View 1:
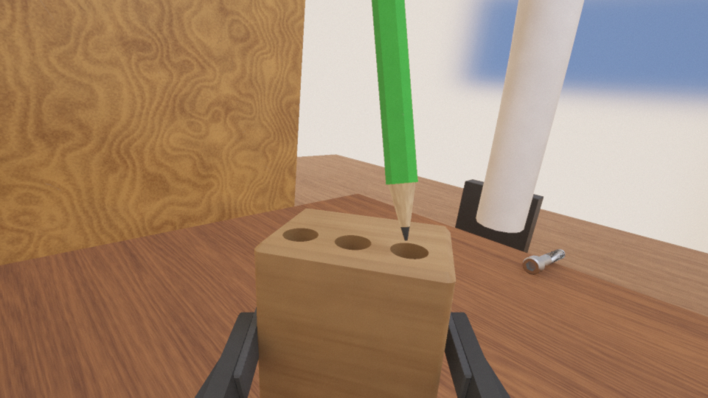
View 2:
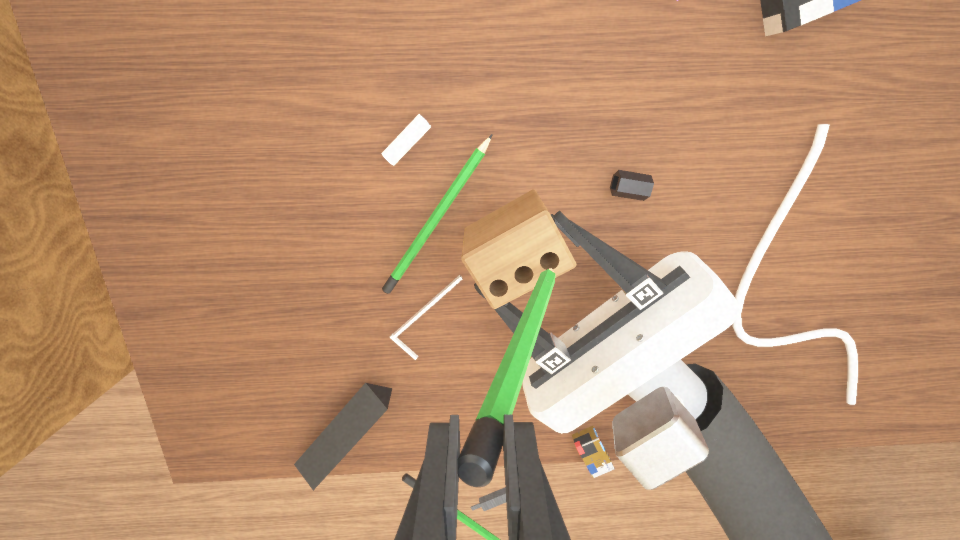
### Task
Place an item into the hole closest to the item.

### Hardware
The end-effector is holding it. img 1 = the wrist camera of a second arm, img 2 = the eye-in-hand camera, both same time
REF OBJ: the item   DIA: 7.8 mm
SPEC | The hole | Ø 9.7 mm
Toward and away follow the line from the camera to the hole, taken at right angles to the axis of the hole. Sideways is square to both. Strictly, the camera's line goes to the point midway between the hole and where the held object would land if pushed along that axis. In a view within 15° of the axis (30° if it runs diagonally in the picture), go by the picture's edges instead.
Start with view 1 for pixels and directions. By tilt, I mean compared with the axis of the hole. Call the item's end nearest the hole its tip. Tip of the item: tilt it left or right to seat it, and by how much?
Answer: Left by 10°

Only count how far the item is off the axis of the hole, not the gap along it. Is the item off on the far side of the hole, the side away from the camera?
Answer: No

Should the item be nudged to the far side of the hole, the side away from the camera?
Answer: Yes

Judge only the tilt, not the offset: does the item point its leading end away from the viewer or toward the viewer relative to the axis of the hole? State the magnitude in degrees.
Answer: Toward, 12°

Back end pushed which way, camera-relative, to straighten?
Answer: Toward the camera.
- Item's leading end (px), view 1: (406, 240)
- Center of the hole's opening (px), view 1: (409, 250)
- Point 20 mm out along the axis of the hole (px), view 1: (417, 173)
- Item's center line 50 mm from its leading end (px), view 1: (390, 30)
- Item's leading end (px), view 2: (551, 268)
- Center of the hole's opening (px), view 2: (549, 261)
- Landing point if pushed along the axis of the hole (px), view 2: (550, 266)
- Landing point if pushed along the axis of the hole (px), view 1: (404, 253)

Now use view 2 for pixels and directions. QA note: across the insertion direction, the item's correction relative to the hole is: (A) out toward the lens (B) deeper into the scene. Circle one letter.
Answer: A

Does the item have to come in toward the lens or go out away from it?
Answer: in
